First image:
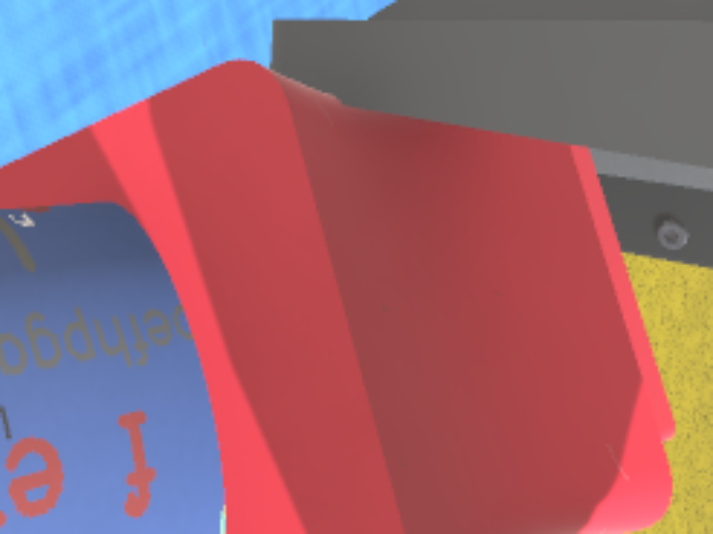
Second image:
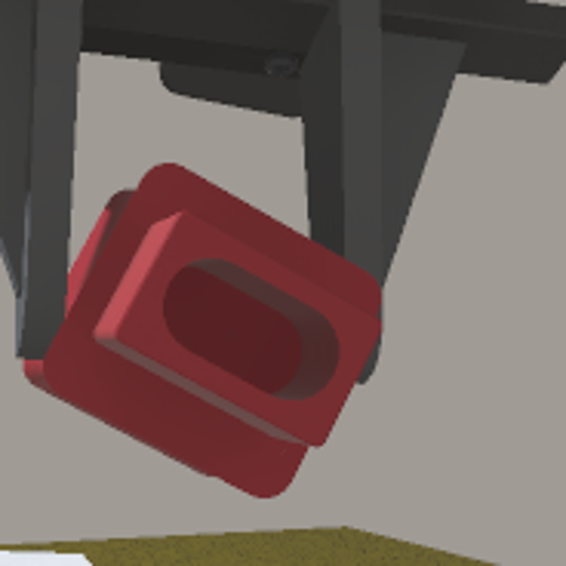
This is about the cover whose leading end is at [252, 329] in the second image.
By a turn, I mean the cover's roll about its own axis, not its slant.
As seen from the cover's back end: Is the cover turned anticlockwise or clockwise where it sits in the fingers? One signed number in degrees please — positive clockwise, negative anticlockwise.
-24

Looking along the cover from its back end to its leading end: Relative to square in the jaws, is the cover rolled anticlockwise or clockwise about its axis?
Anticlockwise
